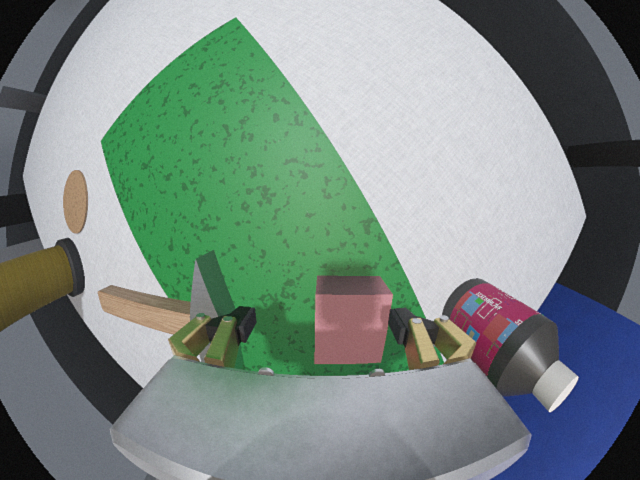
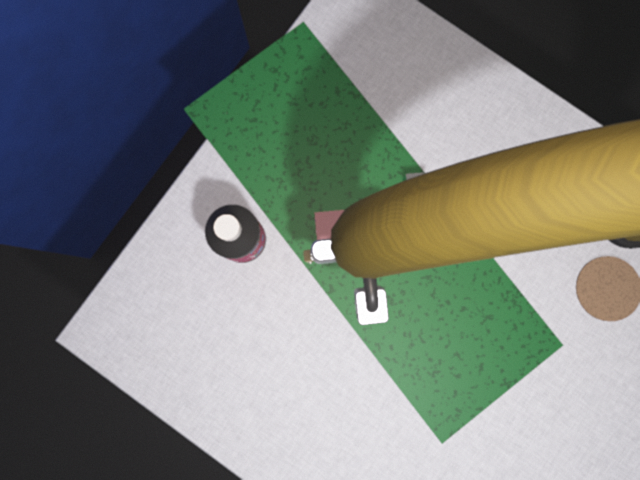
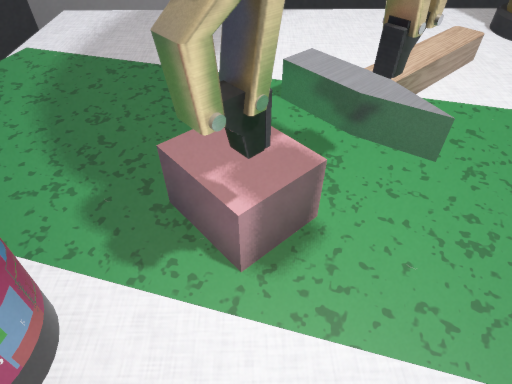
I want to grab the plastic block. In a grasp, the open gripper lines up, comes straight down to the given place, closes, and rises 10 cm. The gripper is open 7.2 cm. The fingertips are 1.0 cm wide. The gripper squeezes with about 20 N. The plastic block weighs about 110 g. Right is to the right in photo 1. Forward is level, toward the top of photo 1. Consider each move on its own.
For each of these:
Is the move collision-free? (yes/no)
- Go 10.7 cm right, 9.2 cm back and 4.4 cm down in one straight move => no
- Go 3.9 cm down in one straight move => no
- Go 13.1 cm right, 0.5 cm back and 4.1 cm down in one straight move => no
